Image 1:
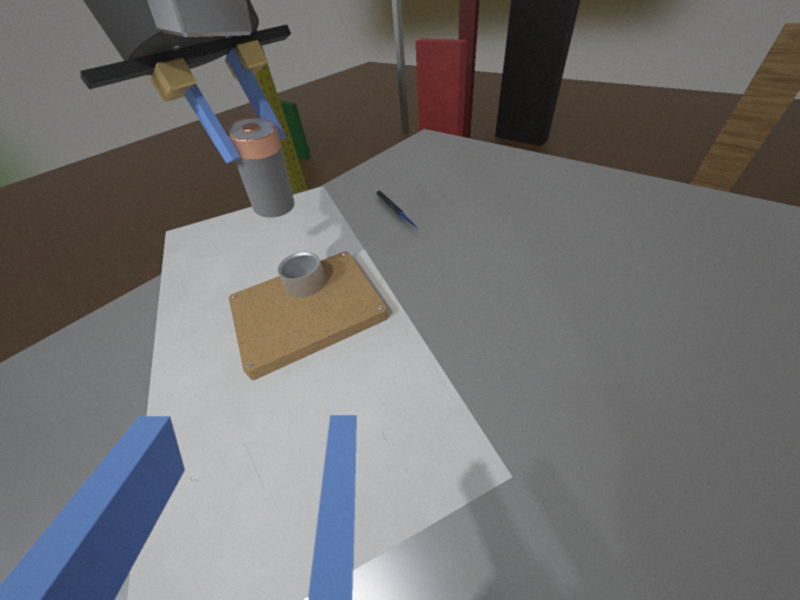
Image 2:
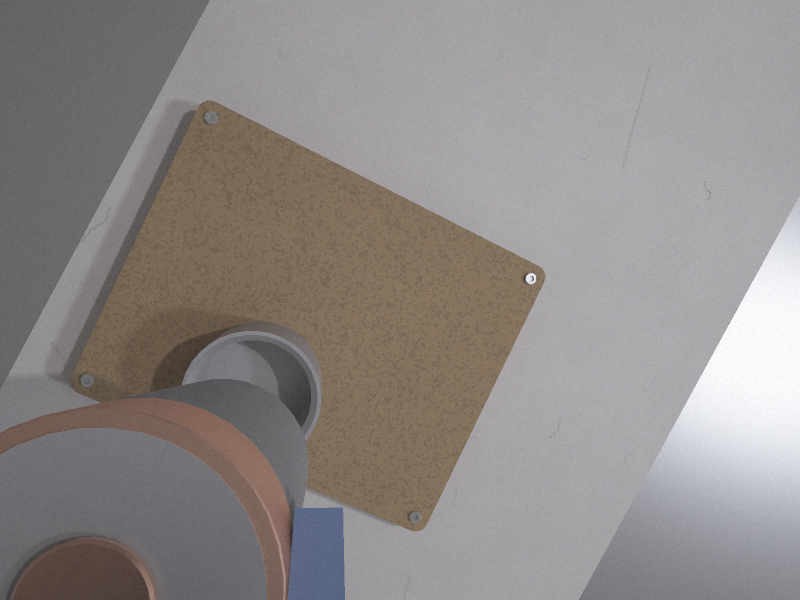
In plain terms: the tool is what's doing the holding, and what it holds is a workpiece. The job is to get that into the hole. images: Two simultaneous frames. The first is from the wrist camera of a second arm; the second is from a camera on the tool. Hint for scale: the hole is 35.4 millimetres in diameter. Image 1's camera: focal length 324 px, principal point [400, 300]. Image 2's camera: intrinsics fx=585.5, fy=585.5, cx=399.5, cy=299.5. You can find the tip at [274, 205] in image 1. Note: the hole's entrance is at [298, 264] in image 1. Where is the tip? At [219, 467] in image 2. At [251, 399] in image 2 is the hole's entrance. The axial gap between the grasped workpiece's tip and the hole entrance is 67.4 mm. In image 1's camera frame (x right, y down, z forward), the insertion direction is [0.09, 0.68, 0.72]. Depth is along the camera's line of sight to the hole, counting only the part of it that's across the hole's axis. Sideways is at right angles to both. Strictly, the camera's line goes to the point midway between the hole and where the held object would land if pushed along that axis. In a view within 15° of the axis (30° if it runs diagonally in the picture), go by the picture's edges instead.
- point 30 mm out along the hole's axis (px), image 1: [288, 239]
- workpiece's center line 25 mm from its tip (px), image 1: [265, 177]
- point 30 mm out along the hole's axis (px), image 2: [237, 428]
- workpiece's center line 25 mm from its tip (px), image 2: [188, 500]
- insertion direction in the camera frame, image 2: [-0.13, -0.08, 0.99]
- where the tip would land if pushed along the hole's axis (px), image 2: [258, 386]
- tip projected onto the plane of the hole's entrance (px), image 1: [299, 267]
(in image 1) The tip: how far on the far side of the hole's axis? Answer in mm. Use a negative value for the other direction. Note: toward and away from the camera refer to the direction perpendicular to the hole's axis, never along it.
-4.4
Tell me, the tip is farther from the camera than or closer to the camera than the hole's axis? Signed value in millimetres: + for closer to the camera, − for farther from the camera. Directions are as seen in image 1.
4.4
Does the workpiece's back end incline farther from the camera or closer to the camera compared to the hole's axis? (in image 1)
closer
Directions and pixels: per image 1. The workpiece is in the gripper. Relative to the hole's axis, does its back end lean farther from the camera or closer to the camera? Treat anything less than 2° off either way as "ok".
closer
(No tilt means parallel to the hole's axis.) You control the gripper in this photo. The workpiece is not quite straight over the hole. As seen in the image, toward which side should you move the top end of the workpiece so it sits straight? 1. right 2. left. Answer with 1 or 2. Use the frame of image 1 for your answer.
2
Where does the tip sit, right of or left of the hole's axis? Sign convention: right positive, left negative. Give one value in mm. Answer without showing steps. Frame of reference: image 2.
2.1
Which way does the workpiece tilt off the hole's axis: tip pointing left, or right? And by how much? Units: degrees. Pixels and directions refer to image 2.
0°
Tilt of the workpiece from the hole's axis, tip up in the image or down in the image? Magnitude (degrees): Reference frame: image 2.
10° down
